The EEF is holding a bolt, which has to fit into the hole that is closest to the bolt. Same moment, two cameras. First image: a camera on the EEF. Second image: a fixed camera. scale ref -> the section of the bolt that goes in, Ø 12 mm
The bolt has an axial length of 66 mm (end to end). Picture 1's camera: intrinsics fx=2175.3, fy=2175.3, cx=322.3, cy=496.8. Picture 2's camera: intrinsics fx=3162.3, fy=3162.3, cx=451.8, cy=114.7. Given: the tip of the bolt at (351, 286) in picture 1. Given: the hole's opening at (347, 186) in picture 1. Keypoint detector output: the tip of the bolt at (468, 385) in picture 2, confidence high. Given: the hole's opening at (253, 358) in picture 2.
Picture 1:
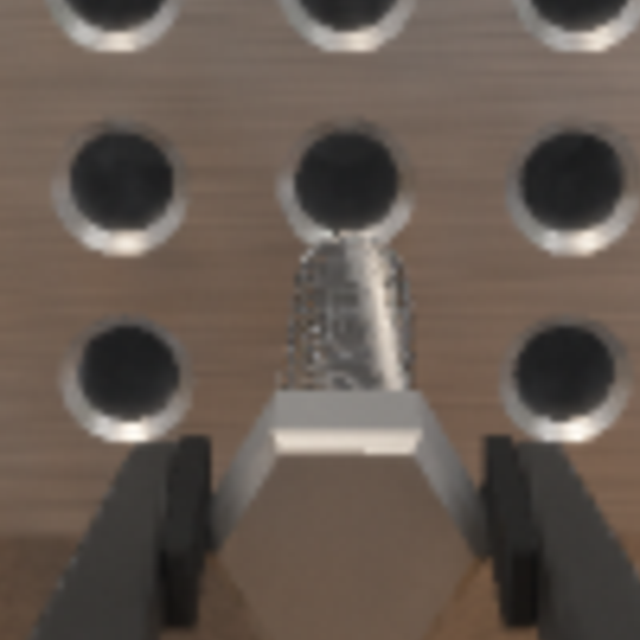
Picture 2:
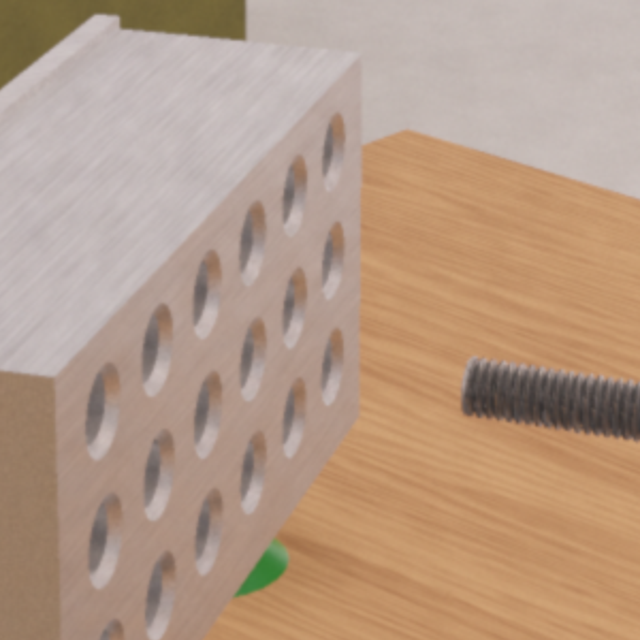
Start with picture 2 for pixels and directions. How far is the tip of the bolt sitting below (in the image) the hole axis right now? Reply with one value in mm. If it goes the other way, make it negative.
+0.1
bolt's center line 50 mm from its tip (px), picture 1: (347, 472)
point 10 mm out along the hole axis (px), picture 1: (347, 206)
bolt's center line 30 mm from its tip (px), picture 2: (620, 409)
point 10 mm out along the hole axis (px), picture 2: (302, 364)
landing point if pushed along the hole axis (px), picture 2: (253, 359)
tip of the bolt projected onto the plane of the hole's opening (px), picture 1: (347, 187)
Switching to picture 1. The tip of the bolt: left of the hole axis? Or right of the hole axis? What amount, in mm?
0.0 mm
